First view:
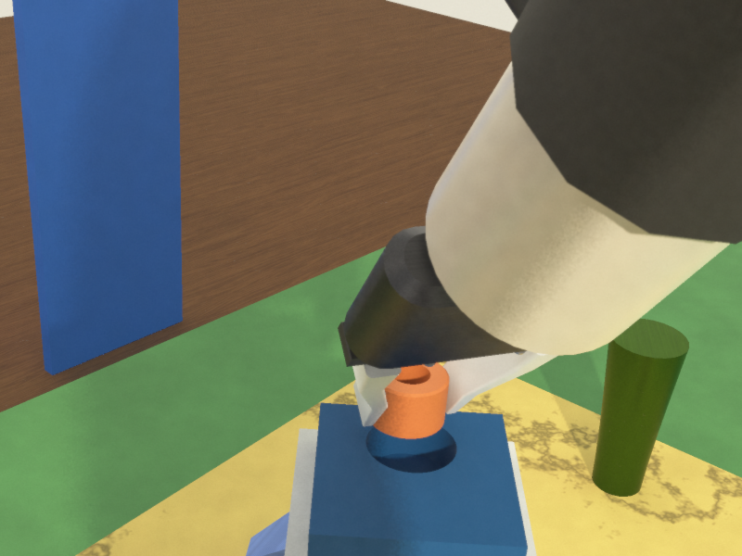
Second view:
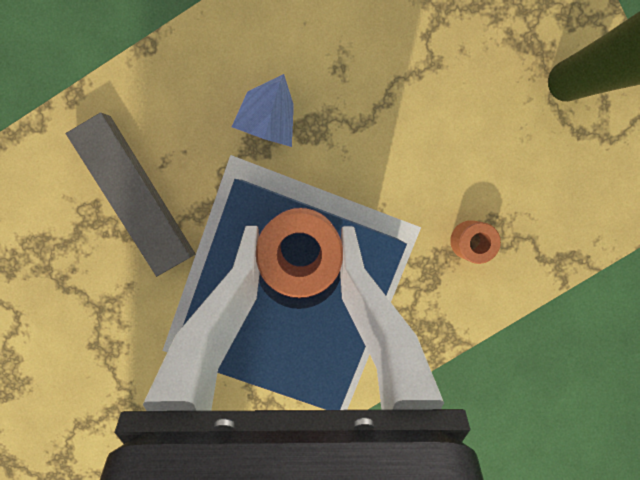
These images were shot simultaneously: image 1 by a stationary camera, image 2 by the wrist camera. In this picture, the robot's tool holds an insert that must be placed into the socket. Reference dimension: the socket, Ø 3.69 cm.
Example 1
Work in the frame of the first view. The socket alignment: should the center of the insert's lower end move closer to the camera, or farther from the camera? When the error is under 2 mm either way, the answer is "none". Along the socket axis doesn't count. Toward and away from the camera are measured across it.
closer
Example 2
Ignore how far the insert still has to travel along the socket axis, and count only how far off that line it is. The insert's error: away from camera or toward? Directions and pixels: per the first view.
Away from the camera.
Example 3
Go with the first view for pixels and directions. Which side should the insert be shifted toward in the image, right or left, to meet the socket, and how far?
Right, 3 mm
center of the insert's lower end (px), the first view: (405,415)
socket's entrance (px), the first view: (411,444)
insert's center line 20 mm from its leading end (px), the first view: (410,374)
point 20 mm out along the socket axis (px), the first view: (415,403)
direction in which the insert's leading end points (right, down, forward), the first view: [-0.07, 0.89, 0.45]
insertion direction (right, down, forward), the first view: [-0.07, 0.89, 0.45]
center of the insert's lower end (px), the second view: (300,247)
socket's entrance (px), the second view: (299,266)
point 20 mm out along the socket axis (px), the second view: (298,276)
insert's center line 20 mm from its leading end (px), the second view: (299,254)
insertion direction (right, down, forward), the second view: [-0.03, -0.12, 0.99]
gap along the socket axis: 7 mm
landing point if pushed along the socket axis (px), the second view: (300,244)
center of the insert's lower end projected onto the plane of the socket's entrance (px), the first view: (404,430)
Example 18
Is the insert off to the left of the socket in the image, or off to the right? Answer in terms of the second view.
It's off to the right.
